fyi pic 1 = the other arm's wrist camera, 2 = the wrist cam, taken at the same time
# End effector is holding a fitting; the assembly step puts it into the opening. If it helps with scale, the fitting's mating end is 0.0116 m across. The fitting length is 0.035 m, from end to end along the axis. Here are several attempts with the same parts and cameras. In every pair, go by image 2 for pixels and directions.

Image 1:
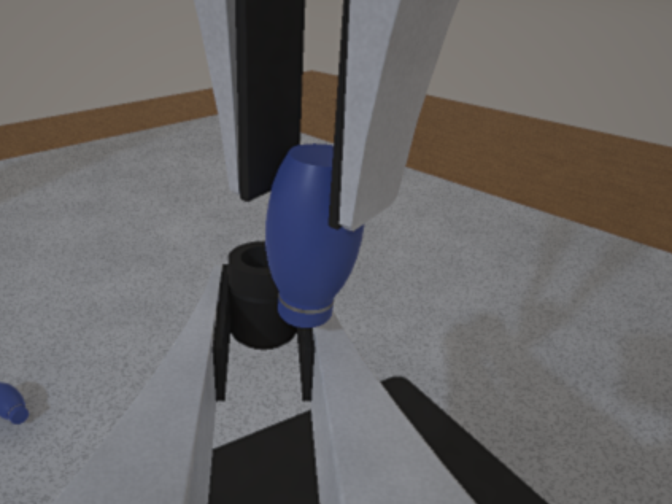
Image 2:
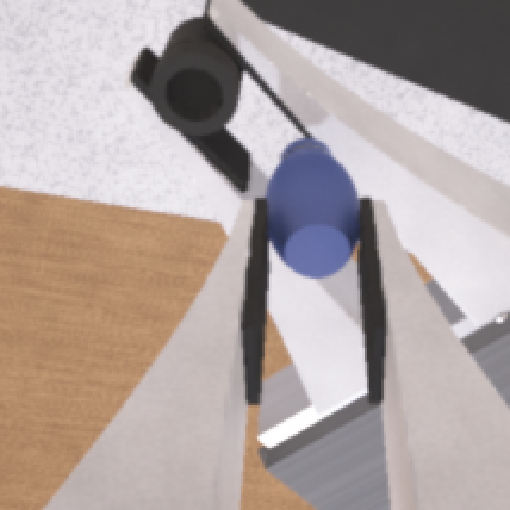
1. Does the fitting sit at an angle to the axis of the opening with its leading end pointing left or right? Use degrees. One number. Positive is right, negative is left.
-3
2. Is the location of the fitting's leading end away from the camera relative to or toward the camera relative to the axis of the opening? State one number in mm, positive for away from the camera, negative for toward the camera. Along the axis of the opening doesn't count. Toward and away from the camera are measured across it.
+11.0
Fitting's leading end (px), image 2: x=306, y=160
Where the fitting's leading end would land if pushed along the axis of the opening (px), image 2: x=306, y=159
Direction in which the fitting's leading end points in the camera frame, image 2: [-0.07, -0.54, 0.84]

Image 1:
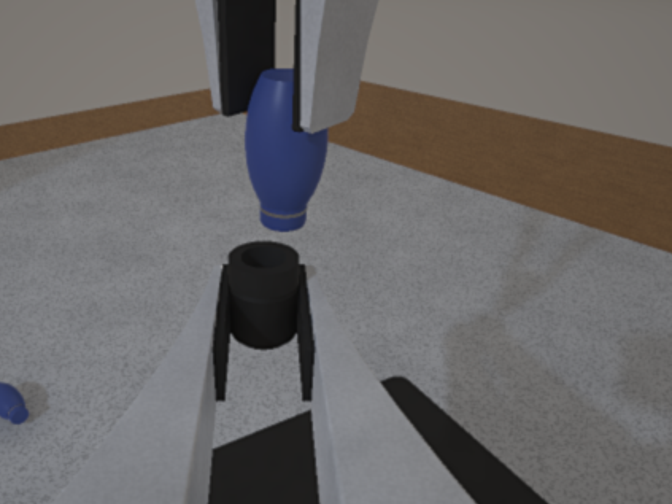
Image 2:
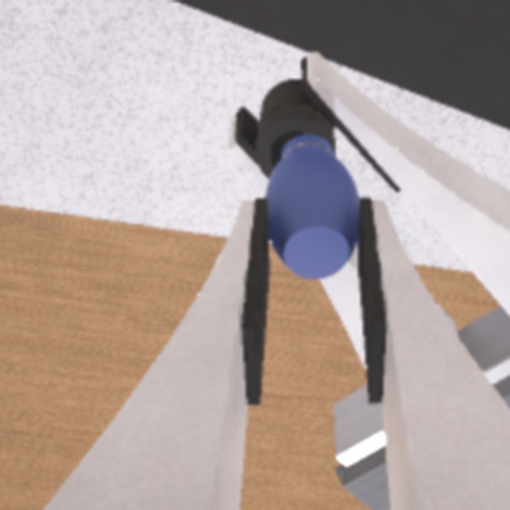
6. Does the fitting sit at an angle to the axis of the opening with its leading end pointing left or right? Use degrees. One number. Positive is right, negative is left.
-3
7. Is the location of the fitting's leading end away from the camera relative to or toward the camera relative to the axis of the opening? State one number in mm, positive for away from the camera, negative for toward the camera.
-4.3
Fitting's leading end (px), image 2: x=307, y=157
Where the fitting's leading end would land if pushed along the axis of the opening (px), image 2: x=307, y=138
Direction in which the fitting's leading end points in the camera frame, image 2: [-0.06, -0.57, 0.82]

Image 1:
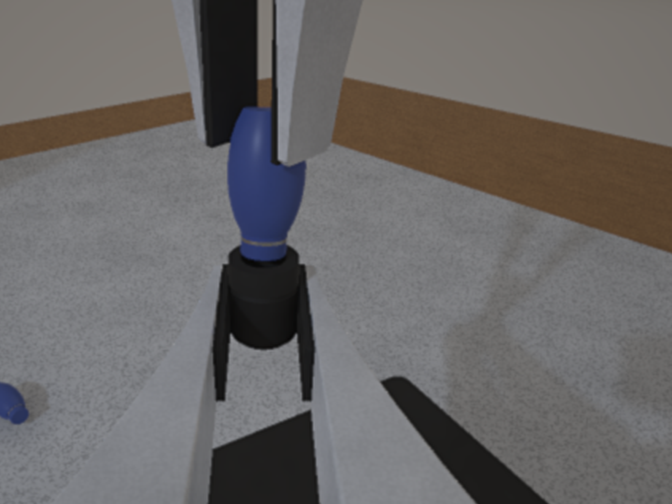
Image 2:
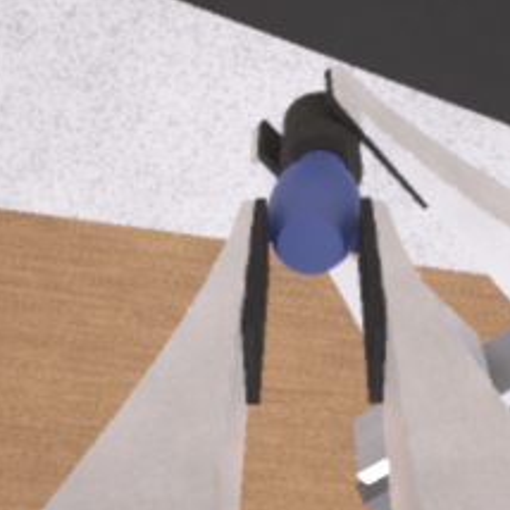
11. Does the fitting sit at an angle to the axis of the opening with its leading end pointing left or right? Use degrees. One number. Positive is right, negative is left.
+4
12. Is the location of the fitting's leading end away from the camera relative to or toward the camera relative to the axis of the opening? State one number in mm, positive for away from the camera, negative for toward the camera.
0.0
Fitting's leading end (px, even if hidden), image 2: x=320, y=174
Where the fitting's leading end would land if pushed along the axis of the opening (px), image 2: x=320, y=172
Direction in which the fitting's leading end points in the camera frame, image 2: [0.05, -0.43, 0.90]

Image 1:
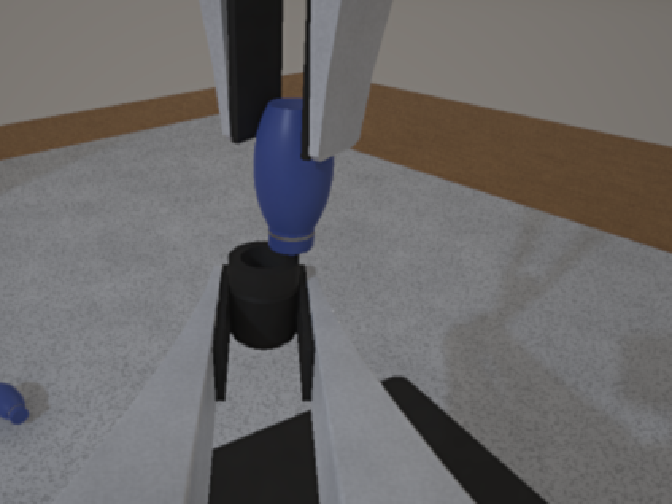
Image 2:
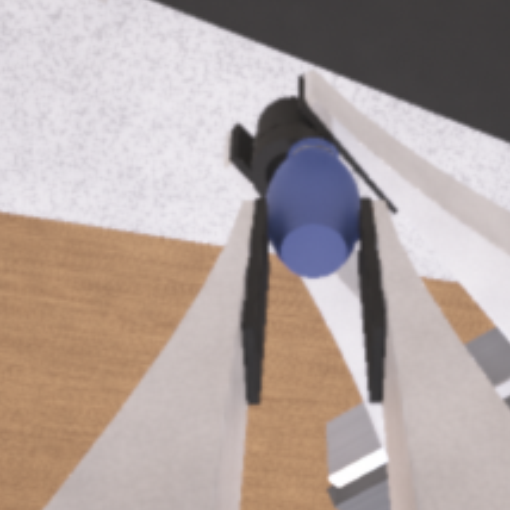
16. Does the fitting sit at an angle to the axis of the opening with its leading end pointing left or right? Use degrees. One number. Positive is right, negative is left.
0
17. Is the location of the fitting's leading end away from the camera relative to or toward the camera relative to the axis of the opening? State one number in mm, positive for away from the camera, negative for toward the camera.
-5.3
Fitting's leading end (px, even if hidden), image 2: x=313, y=161
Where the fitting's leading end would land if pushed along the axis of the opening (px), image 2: x=313, y=154
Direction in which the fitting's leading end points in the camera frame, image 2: [-0.01, -0.54, 0.84]
